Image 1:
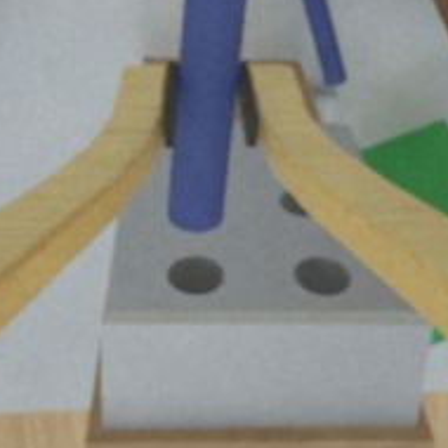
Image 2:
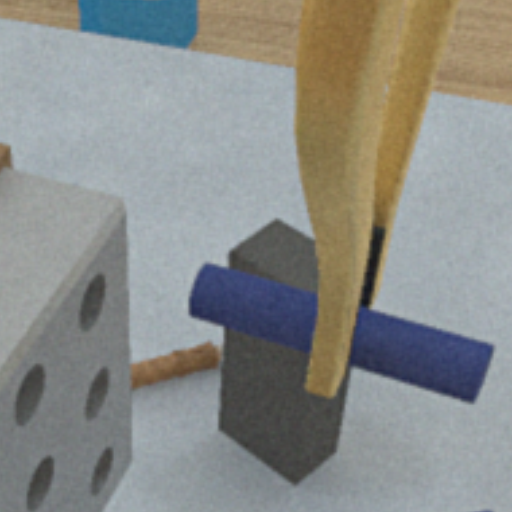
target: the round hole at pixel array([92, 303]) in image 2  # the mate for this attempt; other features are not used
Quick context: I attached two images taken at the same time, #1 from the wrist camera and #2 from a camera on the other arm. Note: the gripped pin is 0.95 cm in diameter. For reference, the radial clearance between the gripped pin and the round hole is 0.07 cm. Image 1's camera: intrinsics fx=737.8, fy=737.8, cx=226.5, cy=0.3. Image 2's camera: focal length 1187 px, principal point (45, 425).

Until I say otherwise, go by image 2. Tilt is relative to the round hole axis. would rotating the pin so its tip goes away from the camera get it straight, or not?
no

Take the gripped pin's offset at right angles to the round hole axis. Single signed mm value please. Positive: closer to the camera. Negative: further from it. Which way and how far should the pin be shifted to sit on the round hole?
-6.2

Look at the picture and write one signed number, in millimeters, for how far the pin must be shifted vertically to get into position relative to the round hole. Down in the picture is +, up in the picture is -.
+7.3 mm

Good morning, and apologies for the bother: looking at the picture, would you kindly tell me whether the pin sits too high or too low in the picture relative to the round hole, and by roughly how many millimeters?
Too high, by 7.3 mm

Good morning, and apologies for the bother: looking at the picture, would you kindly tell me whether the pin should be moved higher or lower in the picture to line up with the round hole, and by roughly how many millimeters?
Lower, by 7.3 mm
